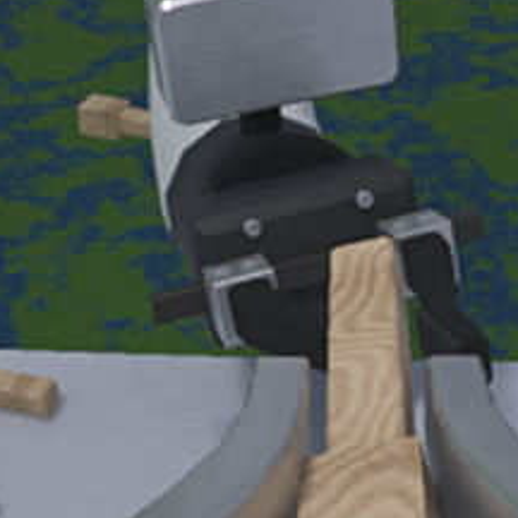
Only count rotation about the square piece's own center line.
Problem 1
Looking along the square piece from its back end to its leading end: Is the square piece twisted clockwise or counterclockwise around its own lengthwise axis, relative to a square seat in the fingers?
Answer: Counterclockwise

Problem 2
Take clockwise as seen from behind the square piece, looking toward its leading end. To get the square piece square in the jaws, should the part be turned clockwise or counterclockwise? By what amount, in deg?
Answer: Clockwise, 14.1°

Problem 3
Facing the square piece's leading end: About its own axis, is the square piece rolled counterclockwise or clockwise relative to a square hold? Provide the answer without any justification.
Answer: Clockwise
